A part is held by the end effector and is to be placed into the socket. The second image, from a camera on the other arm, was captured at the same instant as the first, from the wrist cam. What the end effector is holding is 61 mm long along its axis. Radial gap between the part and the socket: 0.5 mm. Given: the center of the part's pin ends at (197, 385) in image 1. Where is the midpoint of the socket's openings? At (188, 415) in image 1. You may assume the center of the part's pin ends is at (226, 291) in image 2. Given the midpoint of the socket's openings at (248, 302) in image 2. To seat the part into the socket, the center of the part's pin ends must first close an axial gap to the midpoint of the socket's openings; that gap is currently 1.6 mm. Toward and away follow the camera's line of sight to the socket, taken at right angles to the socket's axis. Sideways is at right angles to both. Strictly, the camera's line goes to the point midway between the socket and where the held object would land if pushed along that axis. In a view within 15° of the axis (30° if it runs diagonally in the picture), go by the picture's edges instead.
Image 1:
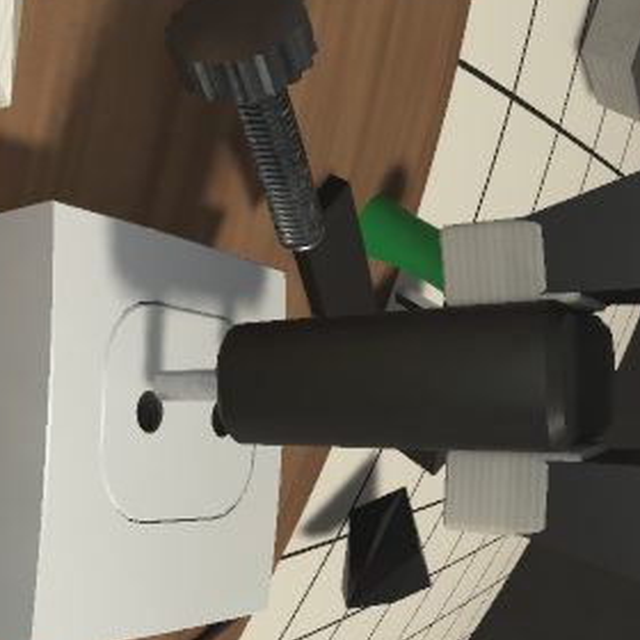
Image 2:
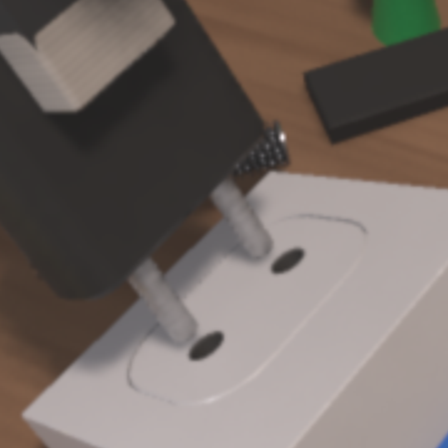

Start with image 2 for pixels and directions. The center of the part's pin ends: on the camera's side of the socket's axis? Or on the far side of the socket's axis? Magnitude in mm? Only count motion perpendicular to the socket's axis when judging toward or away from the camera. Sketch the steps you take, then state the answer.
Image 2: leading end at (226, 291), socket at (248, 302)
Image 1: leading end at (197, 385), socket at (188, 415)
Let g be the gap along the axis, d the offset away from image 2's camera, and s the offset to the right in image 2
s ≈ -1.7 mm
In image 2 it looks 3.4 mm out along the axis: 0.88 g + 0.48 d = 3.4
In image 1 it looks -4.5 mm across the axis (down is positive): -0.91 d + 0.41 s = -4.5
Solving: g = 1.6 mm, d = 4.2 mm
Final answer: far side, 4.2 mm

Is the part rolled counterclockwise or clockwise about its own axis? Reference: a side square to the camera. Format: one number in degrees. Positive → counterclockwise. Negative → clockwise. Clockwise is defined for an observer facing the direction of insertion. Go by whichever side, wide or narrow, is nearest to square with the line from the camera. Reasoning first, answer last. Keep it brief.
Across its leading end, its midline runs from (178, 344) to (271, 241)
Square to the camera, that would run from (164, 335) to (287, 247)
So it's rolled about 27° counterclockwise
Final answer: 27

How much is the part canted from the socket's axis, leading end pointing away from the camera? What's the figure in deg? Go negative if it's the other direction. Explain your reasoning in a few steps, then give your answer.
If it were straight, the part would be seen about 62° from end-on
It's seen about 63° from end-on
Its rear end leans 63 - 62 = 1° away from the camera, so its leading end points towards the camera
Final answer: -1

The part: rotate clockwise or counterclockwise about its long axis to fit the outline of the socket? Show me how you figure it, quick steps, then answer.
Across its leading end, its midline runs from (178, 344) to (271, 241)
Matched to the socket, that would run from (175, 343) to (275, 241)
So it's rolled about 5° counterclockwise
Final answer: clockwise
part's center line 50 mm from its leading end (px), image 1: (513, 377)
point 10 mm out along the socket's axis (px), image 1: (241, 416)
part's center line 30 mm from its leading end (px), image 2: (123, 145)
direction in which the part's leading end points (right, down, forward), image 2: [0.42, 0.80, 0.42]
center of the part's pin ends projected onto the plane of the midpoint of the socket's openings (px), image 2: (231, 298)
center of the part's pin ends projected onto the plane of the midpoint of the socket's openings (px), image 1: (189, 385)

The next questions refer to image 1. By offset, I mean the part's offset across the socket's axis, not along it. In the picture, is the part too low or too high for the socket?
It's too high in the picture.

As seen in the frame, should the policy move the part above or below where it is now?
Below
